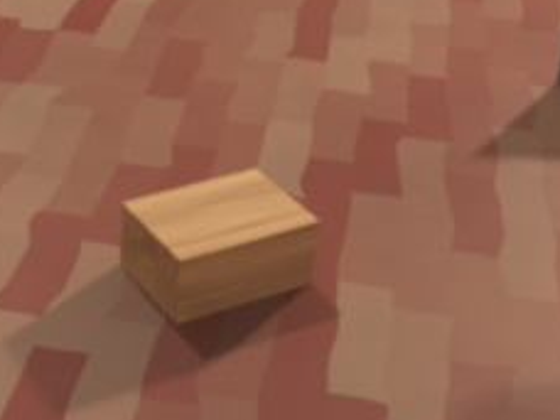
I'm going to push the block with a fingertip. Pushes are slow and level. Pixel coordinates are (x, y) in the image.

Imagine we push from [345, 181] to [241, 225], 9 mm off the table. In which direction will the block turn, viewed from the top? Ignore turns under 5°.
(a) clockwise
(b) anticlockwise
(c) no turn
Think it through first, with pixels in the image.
In the image, it goes mostly left.
The center of mass is at [217, 242]. Projected to the push's height, it's at [218, 235].
The push's line passes through the center of mass.
Pushing left, through the center of mass, slides it with almost no turn.
Answer: c
